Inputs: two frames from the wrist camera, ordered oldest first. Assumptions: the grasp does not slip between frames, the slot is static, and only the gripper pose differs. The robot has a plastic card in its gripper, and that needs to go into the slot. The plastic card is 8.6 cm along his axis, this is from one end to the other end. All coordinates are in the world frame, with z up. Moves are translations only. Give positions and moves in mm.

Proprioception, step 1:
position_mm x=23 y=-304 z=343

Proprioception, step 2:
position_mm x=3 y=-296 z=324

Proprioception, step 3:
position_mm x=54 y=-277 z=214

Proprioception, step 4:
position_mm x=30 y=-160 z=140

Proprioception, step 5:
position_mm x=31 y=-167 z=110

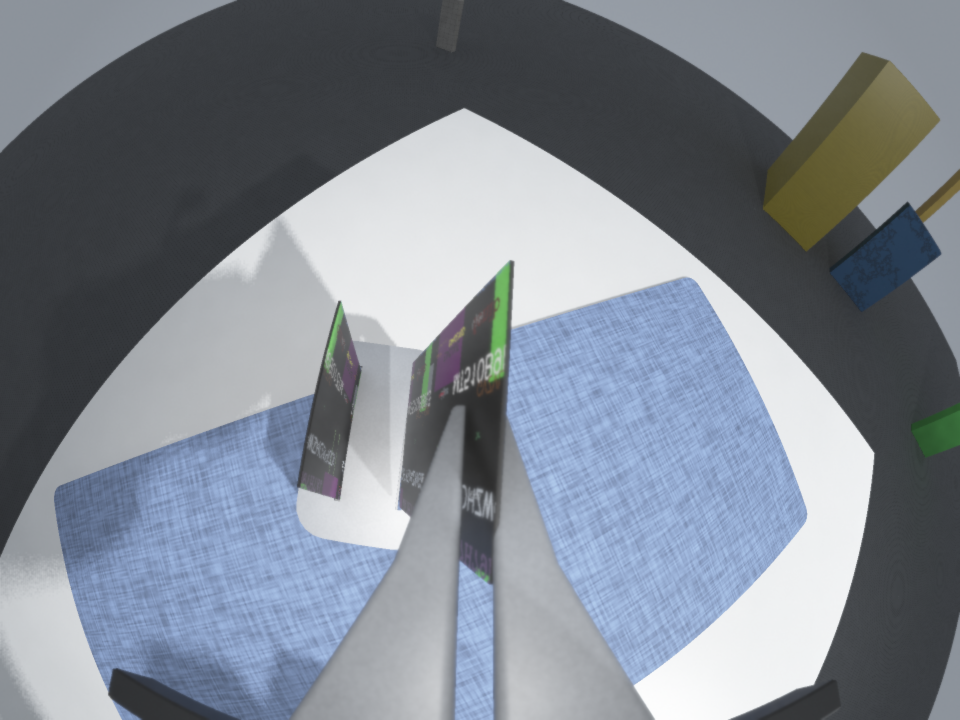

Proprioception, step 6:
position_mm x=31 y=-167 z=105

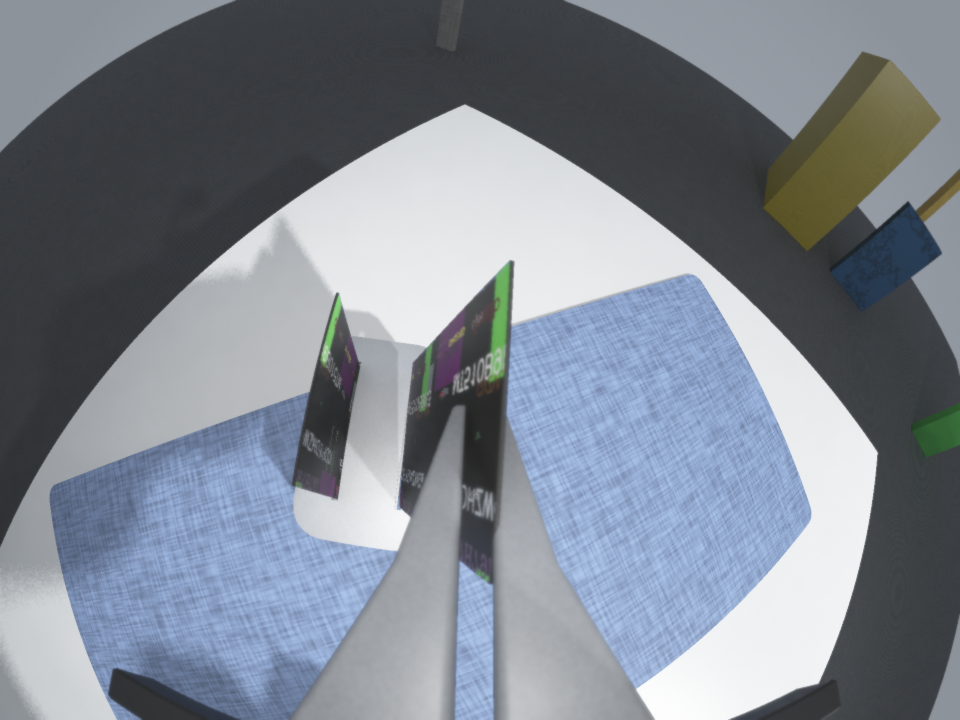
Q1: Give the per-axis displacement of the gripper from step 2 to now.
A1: x=28 y=129 z=-219
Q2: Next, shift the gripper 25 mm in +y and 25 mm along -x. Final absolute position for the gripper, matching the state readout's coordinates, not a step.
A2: x=6 y=-142 z=105
